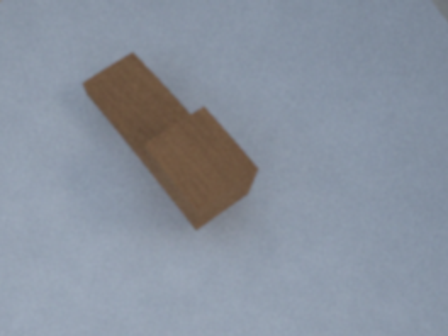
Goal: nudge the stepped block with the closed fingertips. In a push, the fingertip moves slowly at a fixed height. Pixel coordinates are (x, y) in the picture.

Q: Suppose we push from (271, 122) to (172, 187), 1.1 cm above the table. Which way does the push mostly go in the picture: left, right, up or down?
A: left

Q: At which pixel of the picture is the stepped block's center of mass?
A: (176, 144)

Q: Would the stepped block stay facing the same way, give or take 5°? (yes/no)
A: no
